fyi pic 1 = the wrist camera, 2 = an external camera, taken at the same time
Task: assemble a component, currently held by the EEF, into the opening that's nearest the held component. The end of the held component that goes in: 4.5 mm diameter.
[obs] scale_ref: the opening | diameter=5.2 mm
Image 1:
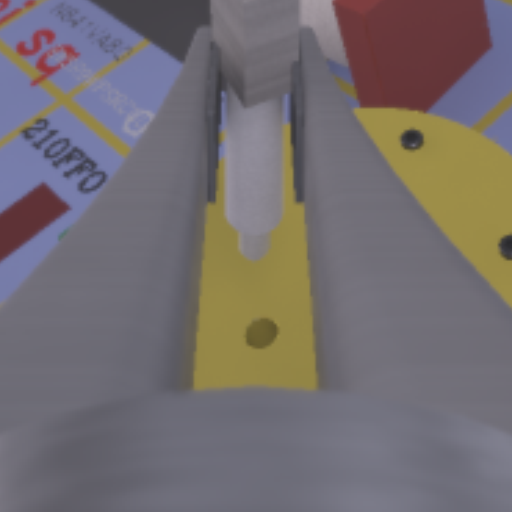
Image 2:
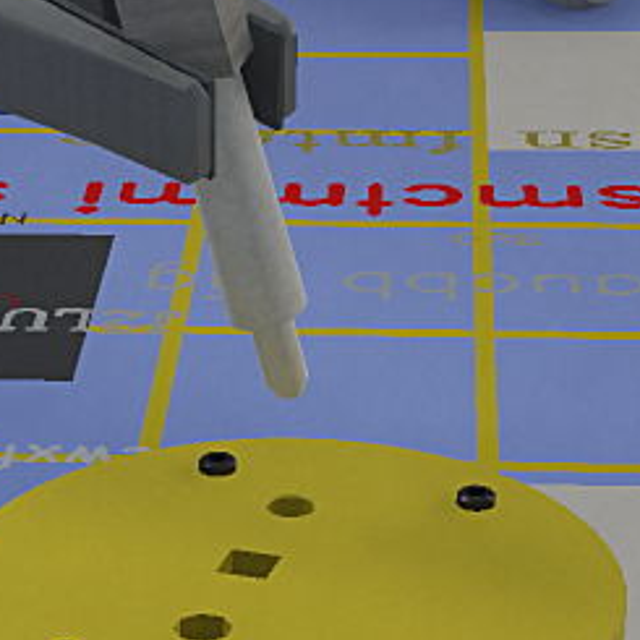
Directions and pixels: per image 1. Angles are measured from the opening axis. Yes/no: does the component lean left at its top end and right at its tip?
no
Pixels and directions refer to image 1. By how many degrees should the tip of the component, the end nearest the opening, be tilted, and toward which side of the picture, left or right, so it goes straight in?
12° to the right
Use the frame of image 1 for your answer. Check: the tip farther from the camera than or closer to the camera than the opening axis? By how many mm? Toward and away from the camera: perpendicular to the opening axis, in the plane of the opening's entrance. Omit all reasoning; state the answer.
1 mm farther
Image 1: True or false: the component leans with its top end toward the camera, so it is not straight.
True
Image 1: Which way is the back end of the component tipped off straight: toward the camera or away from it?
The back end is tipped toward the camera.
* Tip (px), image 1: (254, 252)
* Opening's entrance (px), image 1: (261, 332)
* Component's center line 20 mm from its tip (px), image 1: (254, 164)
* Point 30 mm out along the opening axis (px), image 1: (209, 196)
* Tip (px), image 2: (290, 391)
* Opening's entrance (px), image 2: (290, 505)
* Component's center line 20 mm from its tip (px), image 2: (243, 224)
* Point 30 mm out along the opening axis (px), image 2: (291, 242)
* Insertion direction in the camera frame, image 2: [0.03, 0.89, 0.46]
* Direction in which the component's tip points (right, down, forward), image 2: [0.27, 0.80, 0.53]
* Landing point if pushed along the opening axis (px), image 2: (290, 519)
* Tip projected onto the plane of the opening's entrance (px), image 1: (277, 316)
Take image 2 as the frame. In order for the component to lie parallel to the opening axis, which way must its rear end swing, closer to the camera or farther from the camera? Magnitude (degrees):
7° farther
